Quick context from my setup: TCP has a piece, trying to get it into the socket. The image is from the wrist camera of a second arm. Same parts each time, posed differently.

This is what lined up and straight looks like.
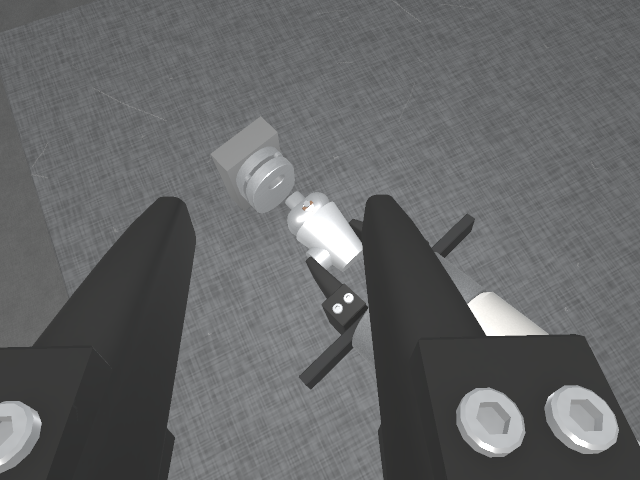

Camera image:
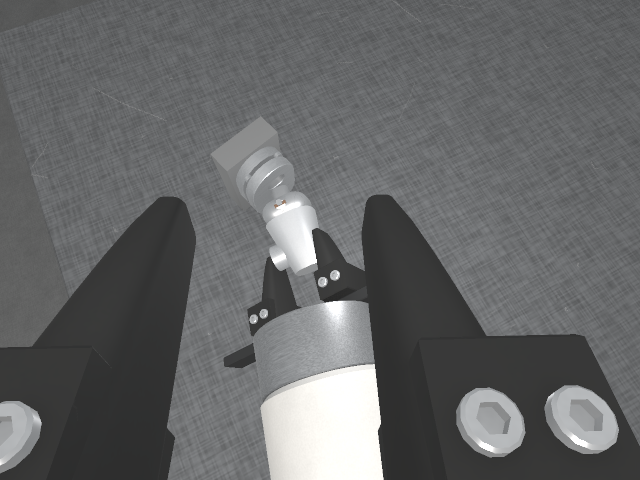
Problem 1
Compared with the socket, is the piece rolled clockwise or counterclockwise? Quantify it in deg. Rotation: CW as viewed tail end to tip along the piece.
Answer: 17 degrees counterclockwise

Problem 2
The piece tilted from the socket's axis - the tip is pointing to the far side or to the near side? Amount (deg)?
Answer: 6 degrees to the far side

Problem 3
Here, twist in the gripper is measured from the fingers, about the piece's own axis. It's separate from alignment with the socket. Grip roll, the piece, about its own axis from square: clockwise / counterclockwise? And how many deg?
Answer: 17 degrees clockwise

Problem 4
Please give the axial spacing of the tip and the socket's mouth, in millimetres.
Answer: 5
